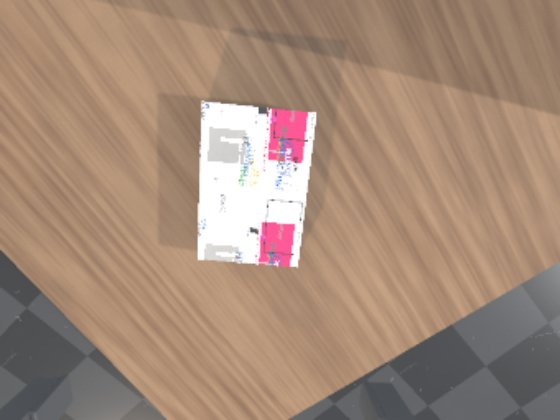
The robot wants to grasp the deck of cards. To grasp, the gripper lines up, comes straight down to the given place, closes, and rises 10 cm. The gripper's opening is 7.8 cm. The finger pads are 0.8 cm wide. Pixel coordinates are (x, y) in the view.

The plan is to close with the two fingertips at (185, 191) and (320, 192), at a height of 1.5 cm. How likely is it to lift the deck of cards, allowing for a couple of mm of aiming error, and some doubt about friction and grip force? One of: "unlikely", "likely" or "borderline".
borderline
